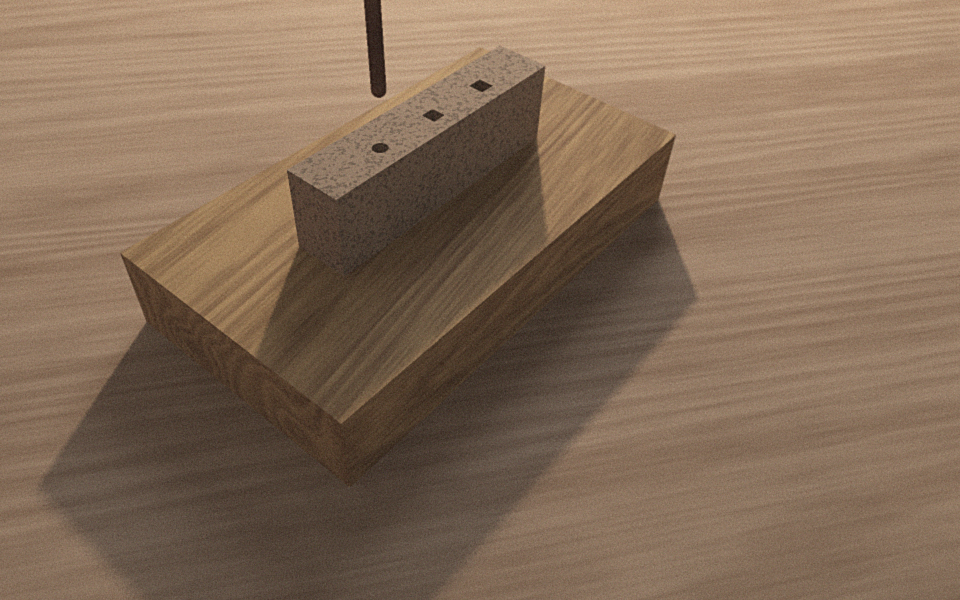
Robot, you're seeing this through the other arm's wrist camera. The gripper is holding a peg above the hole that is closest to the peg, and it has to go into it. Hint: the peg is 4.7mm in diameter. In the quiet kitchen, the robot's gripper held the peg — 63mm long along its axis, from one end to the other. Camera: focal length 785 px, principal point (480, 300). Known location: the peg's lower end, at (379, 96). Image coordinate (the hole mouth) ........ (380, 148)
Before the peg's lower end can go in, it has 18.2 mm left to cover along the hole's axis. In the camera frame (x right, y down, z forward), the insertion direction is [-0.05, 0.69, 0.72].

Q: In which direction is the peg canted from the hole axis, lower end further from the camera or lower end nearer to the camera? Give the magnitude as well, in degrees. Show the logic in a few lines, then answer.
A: Lower end at (379, 96)
20 mm back along its center line: (374, 32)
If it were straight, that would be at (376, 33)
The difference has a component of 1.8 px further from the camera
At about 1.75 px/mm, that's 1.8 / 1.75 = 1.0 mm
Its rear end leans asin(1.0 / 20) = 3° that way, so its lower end points nearer to the camera
Answer: Nearer, 3°
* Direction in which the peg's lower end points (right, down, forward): [-0.02, 0.73, 0.69]
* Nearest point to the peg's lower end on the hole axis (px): (377, 97)
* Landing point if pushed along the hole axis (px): (381, 147)
